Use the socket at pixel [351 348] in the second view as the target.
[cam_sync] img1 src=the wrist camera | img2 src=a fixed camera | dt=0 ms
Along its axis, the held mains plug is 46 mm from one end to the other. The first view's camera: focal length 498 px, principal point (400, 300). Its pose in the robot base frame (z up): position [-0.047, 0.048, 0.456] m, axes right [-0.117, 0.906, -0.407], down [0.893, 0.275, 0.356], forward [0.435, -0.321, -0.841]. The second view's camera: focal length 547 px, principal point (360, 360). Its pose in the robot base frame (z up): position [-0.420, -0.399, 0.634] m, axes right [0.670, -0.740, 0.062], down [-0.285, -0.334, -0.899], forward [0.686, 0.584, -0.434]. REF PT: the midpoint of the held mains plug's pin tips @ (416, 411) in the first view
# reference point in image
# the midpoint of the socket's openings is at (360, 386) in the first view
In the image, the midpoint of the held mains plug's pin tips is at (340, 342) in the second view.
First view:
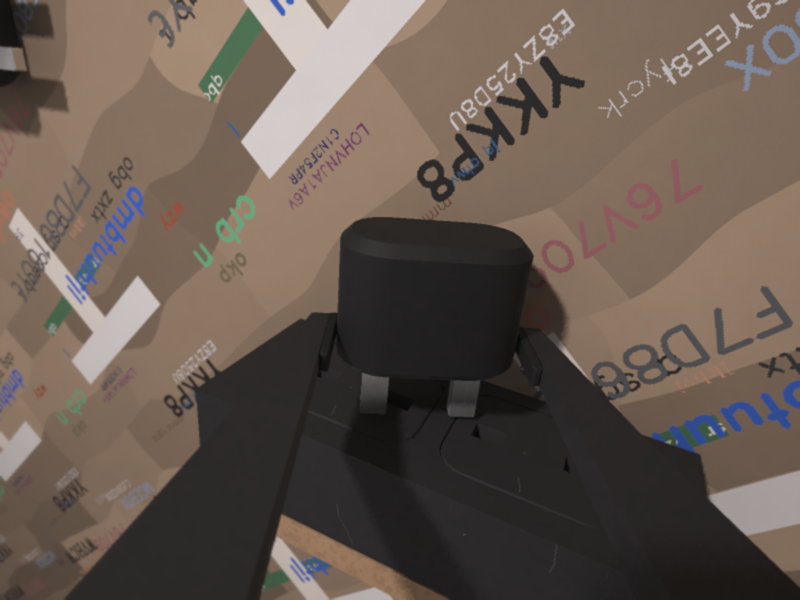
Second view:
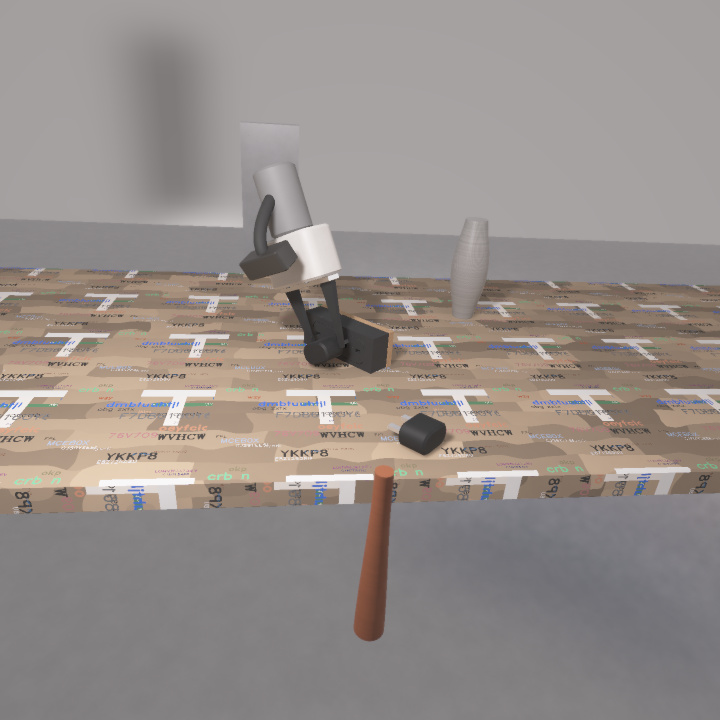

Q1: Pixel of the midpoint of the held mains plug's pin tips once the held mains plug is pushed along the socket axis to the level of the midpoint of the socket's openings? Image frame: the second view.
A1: (341, 342)
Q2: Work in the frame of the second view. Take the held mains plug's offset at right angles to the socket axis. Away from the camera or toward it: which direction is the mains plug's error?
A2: Away from the camera.
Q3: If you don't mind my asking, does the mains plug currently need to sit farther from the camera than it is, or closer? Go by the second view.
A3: closer
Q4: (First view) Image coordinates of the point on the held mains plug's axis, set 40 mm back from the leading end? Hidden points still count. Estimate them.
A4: (434, 260)
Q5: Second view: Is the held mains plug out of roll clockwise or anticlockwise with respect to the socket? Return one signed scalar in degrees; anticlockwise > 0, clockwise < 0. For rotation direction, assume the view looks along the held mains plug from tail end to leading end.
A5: 27
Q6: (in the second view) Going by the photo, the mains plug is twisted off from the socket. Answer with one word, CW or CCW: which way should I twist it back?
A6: CW
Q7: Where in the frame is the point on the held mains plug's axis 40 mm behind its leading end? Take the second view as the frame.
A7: (318, 352)
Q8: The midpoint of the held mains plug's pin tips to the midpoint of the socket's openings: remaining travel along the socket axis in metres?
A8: 0.001 m
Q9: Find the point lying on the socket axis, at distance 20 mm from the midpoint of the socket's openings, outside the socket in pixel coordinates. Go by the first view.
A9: (367, 320)
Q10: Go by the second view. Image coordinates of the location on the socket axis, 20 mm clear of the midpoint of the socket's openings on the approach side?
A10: (339, 353)
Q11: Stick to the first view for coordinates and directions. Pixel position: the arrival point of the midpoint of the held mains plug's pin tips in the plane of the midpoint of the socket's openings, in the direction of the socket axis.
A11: (416, 413)
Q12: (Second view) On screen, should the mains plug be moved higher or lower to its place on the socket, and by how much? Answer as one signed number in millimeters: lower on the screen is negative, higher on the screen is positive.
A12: -12 mm
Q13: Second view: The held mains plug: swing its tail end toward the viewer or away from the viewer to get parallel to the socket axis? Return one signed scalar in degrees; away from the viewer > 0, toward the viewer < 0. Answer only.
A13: 1
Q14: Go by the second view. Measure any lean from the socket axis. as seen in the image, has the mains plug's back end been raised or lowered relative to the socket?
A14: it's been lowered.
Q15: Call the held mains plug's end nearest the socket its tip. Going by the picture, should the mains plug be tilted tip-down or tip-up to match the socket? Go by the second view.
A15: tip-down
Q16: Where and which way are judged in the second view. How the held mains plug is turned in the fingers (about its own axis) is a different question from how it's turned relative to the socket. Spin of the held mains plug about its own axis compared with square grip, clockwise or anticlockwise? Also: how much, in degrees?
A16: anticlockwise, 3°
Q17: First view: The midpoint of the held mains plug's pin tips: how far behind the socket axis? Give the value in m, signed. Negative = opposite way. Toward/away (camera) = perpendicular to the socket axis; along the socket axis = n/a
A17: -0.008
